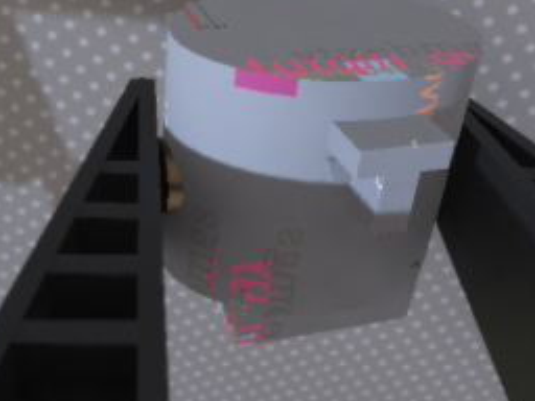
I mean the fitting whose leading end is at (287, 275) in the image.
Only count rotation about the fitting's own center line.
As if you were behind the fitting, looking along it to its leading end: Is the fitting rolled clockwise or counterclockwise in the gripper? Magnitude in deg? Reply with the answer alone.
Counterclockwise, 13.1 deg
